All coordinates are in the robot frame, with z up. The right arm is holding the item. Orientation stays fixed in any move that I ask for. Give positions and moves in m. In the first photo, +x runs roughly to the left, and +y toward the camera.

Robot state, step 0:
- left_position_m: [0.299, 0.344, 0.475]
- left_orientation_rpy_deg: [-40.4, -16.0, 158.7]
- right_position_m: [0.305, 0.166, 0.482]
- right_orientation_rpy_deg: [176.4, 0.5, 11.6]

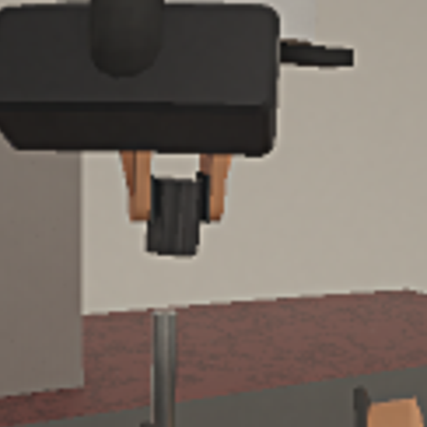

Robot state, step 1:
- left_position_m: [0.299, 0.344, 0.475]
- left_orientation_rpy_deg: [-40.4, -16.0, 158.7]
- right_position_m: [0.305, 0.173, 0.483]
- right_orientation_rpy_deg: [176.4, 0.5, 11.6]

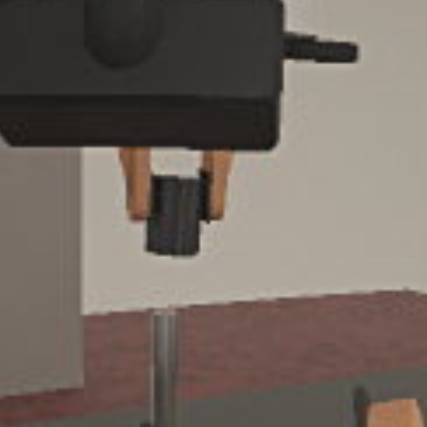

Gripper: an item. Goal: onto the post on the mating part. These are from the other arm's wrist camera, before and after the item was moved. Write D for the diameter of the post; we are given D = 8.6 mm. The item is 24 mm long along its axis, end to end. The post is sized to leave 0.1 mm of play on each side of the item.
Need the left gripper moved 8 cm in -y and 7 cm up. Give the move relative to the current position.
[0.000, -0.080, 0.070]
